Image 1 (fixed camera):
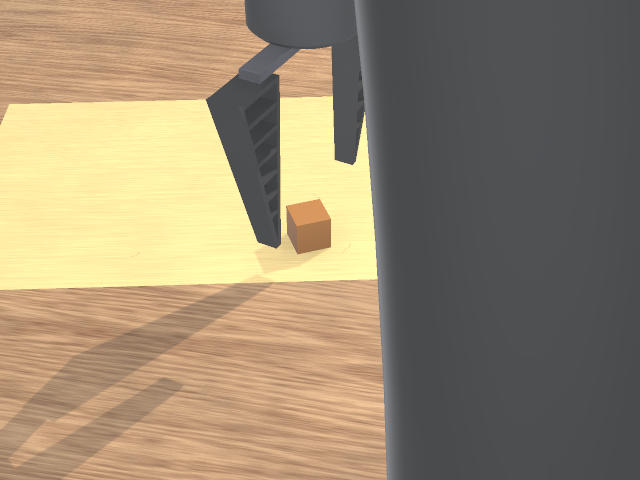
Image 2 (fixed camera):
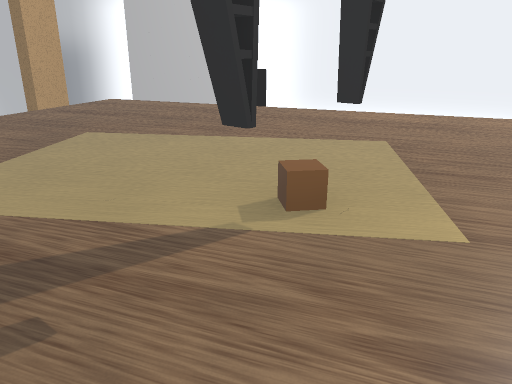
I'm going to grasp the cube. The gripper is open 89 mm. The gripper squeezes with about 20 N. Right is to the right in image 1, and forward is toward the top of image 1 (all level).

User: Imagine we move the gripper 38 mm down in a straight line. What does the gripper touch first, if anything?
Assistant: Nothing
